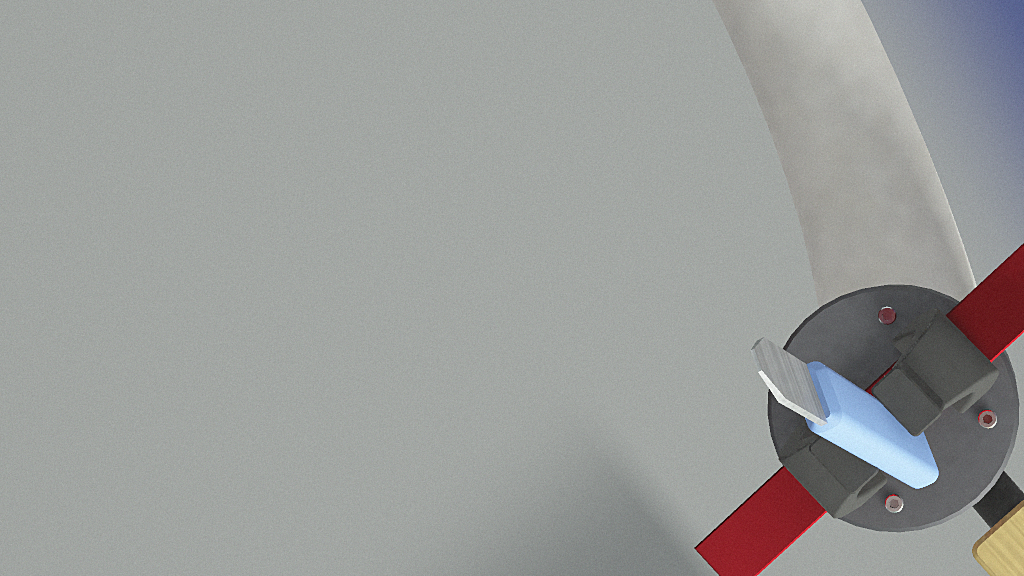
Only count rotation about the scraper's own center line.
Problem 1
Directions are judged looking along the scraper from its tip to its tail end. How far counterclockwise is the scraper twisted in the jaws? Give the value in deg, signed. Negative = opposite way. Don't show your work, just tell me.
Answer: -19.7

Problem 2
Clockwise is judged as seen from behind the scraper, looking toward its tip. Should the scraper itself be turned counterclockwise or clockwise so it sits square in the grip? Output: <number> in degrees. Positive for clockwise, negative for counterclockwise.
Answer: 19.7

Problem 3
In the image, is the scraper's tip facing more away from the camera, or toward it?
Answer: toward

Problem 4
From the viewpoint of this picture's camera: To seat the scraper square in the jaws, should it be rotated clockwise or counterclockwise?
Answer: counterclockwise
